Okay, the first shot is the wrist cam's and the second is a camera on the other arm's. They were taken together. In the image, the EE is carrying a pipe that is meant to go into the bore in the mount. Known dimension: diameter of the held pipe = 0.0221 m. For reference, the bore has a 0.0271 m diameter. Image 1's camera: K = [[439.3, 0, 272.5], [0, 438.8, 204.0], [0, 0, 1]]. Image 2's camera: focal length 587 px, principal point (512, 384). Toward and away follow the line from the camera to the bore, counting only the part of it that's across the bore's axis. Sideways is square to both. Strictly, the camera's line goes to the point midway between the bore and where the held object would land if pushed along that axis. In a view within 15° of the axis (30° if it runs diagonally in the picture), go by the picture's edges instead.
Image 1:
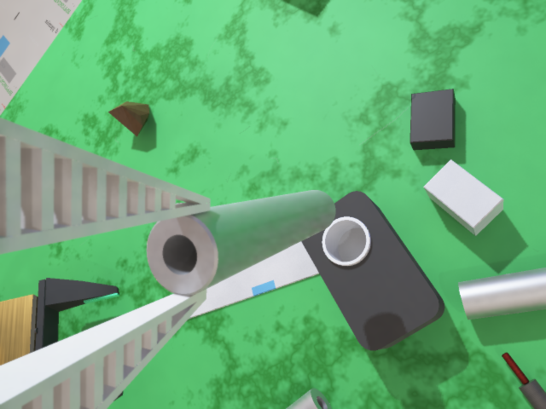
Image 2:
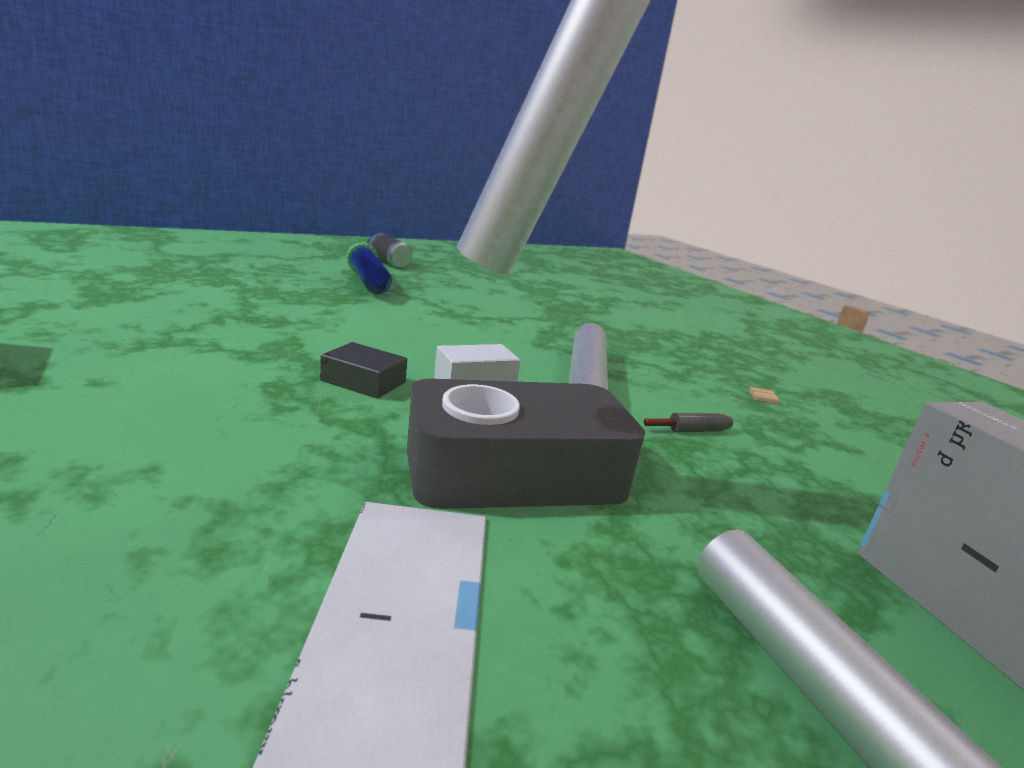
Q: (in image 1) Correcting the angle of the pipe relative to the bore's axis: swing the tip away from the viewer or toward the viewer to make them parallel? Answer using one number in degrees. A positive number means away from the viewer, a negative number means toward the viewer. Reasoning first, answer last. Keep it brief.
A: Tip at (315, 210)
50 mm back along its center line: (281, 221)
If it were straight, that would be at (273, 184)
The difference has a component of 23.3 px toward the viewer
At about 2.04 px/mm, that's 23.3 / 2.04 = 11.4 mm
Its rear end leans asin(11.4 / 50) = 13° that way, so its tip points away from the viewer
=> -13
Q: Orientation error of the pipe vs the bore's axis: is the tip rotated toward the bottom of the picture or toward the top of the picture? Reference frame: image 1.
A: Up
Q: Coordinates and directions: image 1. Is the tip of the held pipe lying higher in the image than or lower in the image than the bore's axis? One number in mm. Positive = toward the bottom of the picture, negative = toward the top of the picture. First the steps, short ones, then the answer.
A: Tip at (315, 210), bore at (345, 240)
Gap along the axis ≈ 55.8 mm
Pushed straight in, it lands at (346, 230)
Its miss has a component of 9.6 px toward the top of the picture
Scale that way ≈ 1.57 px/mm
Offset = 9.6 / 1.57 = 6.1 mm
=> -6.1
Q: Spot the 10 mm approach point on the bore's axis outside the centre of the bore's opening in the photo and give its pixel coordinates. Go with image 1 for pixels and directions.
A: (340, 238)
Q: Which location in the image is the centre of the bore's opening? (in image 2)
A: (481, 399)
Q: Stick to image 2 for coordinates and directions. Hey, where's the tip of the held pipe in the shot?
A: (484, 259)
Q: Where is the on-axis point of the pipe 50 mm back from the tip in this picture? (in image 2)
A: (547, 129)
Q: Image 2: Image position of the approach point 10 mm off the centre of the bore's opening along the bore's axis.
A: (484, 377)
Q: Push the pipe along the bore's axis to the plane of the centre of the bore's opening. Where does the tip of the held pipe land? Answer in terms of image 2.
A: (467, 395)
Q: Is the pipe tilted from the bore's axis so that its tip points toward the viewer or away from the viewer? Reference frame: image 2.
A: Away
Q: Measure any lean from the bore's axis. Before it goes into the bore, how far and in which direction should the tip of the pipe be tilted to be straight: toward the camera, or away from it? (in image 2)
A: 2° toward the camera
